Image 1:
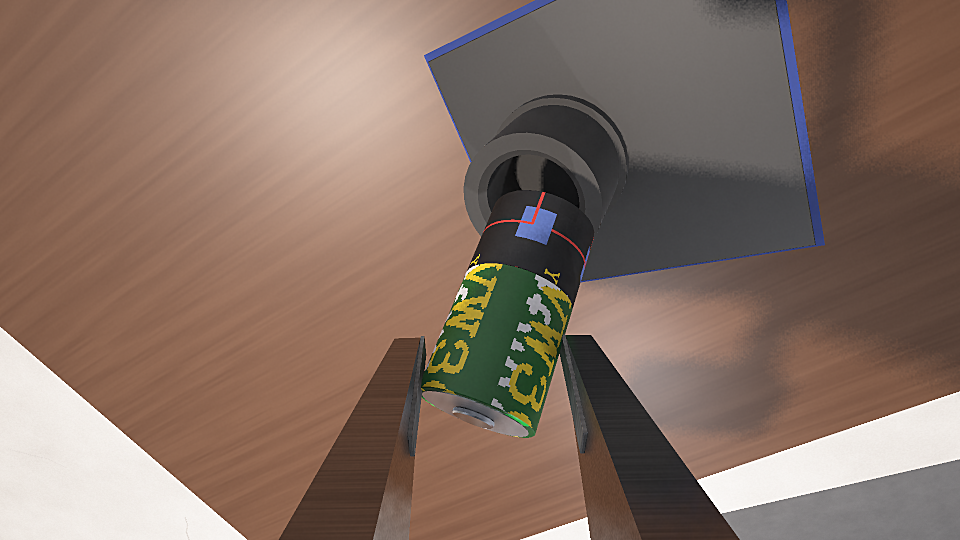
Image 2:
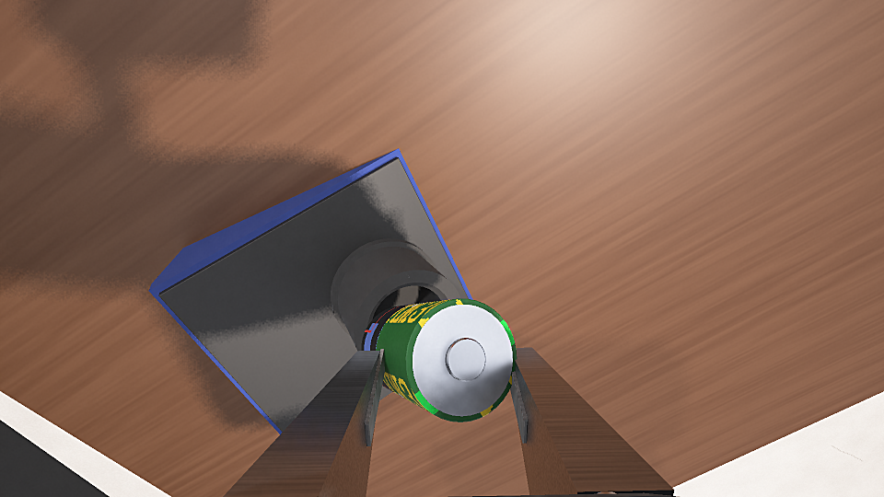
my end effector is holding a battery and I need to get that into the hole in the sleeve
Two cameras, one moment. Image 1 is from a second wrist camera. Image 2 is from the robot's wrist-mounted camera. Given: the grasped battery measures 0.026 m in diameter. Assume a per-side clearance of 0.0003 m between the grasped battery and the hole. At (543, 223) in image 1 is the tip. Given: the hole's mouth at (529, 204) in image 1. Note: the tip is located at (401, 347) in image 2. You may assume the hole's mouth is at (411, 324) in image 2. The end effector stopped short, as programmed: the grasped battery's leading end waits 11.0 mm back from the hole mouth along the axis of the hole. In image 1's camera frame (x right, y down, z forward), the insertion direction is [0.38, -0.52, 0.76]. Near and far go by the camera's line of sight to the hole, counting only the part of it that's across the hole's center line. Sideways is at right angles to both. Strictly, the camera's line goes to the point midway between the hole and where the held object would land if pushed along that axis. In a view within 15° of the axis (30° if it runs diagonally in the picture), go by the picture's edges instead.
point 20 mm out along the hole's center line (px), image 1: (504, 238)
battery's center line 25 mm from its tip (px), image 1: (512, 309)
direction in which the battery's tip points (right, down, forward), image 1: [0.34, -0.83, 0.44]
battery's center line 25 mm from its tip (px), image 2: (427, 352)
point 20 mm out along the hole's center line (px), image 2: (433, 353)
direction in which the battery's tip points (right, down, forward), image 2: [-0.35, 0.15, 0.93]
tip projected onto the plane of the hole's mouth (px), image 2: (391, 331)
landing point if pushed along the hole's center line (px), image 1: (554, 204)
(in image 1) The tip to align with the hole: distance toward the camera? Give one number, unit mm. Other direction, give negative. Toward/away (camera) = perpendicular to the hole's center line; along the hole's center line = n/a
-4.2
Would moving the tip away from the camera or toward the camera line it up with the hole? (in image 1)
away
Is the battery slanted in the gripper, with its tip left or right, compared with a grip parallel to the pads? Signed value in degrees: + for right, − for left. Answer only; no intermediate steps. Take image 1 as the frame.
+21
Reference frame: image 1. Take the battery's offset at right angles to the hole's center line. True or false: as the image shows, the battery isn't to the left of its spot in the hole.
True
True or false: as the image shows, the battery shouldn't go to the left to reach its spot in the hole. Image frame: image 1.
False
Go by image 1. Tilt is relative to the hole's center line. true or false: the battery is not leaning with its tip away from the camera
true
